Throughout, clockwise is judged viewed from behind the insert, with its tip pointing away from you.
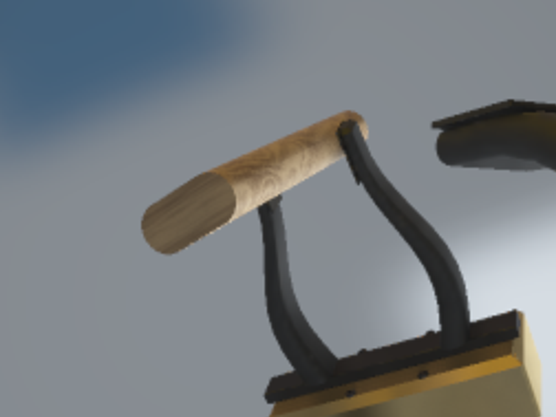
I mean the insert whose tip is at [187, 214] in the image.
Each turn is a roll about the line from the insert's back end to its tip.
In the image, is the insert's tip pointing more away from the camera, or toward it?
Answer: toward
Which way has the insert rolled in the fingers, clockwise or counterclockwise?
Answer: clockwise
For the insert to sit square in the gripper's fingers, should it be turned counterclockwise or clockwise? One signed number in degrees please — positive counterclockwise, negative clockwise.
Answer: 11.6
